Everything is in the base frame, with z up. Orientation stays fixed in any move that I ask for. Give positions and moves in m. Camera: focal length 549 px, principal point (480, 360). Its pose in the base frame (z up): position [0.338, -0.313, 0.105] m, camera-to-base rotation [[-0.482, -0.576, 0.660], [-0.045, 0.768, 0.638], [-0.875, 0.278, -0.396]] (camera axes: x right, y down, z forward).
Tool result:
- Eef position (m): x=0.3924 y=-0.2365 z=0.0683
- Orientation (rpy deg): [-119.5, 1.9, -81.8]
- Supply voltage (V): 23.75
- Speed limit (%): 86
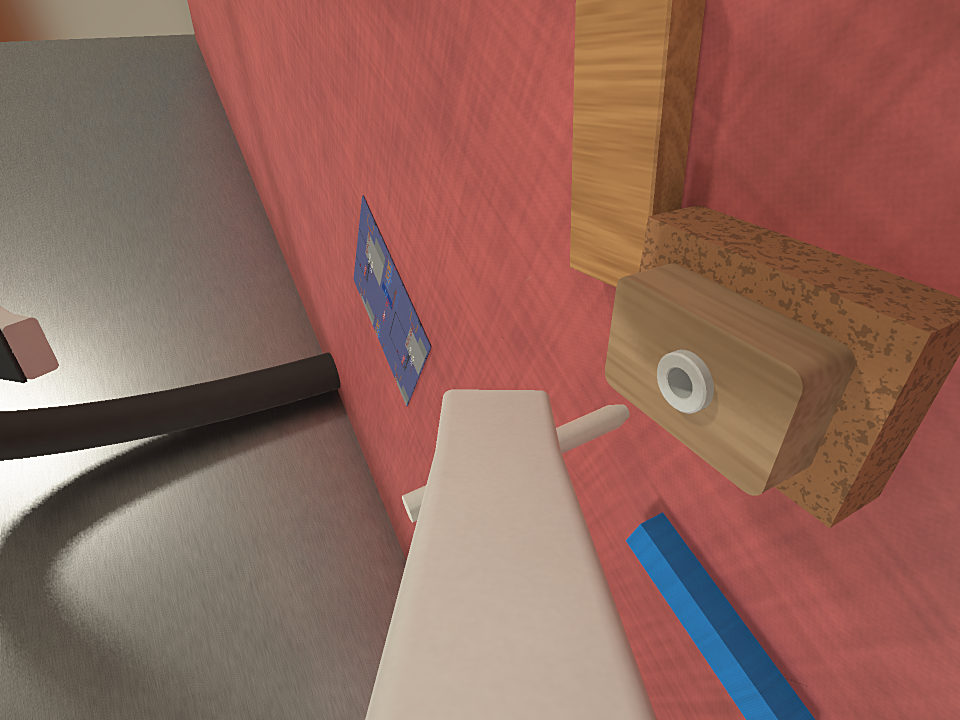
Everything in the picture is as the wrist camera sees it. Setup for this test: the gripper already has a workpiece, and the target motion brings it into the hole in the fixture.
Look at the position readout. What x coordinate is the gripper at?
0.3924 m
